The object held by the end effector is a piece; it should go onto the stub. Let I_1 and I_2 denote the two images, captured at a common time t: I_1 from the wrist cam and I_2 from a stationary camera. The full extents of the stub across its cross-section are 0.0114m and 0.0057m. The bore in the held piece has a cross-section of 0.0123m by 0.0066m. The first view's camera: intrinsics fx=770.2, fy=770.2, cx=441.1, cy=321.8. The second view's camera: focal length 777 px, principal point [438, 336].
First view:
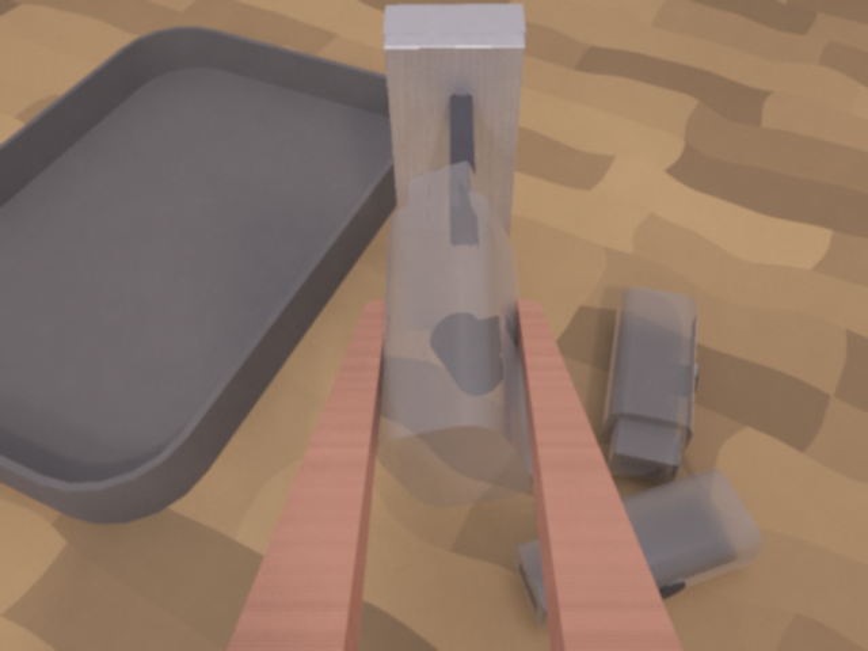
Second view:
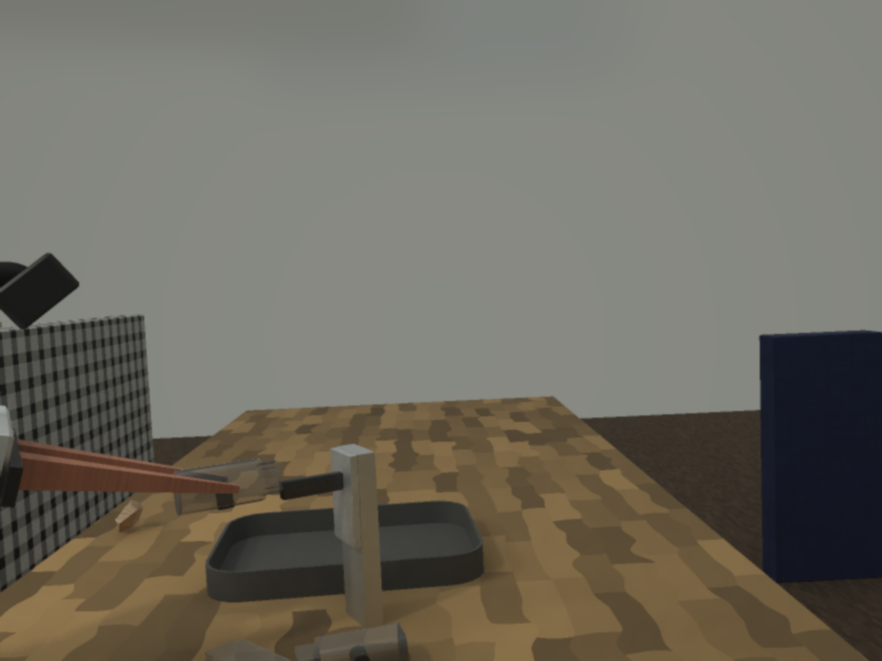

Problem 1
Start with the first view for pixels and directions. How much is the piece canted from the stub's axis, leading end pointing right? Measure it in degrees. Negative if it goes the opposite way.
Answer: 0

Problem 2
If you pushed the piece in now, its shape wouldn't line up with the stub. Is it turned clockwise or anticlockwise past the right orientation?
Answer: It's turned anticlockwise past it.
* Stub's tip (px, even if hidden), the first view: [463, 230]

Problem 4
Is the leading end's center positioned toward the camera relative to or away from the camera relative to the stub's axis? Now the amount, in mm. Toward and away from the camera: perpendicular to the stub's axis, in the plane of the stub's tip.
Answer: 9 mm toward

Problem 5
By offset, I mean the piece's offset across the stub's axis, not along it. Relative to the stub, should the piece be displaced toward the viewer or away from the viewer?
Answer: Away from the viewer
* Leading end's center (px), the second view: [278, 476]
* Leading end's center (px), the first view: [453, 201]
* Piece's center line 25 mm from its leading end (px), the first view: [454, 293]
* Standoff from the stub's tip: 0 mm

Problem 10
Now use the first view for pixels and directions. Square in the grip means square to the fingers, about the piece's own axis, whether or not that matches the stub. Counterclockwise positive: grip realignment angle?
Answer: -21°

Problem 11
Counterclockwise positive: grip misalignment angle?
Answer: +21°
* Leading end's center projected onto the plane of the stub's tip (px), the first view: [453, 200]
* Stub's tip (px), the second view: [280, 491]
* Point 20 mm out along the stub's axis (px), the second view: [248, 496]
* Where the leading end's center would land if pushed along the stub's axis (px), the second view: [278, 476]

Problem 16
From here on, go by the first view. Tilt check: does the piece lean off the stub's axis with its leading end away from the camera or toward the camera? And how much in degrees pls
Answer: 0 degrees
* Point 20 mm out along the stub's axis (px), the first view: [464, 302]
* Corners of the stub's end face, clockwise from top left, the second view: [278, 482], [281, 483], [281, 500], [279, 498]
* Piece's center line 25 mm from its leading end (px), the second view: [238, 483]
